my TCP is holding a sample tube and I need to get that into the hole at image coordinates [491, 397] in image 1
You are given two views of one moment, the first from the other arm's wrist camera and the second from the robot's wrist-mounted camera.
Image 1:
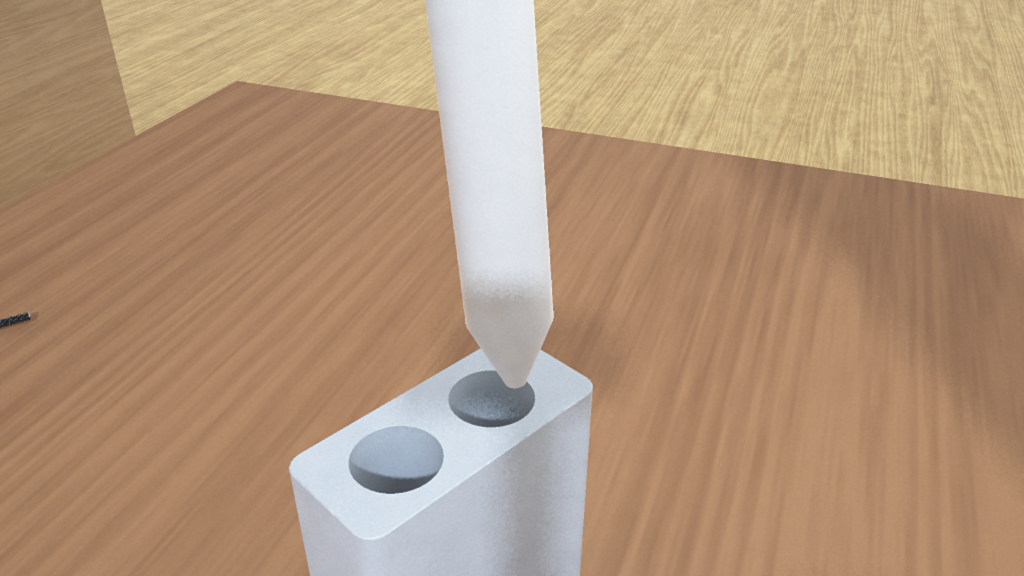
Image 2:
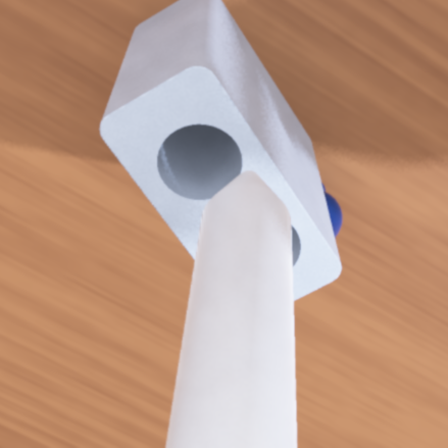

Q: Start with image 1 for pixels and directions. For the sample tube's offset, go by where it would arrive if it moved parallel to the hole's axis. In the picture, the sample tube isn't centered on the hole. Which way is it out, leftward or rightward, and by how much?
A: Rightward, 6.4 mm

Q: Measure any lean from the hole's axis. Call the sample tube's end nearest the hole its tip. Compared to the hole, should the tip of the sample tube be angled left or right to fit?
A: Left.

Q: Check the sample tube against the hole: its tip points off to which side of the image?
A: Right

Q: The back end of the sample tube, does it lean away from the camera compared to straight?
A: Yes

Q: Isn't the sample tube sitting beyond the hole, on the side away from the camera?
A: No

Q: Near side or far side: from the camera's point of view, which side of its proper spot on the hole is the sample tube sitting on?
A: Near side
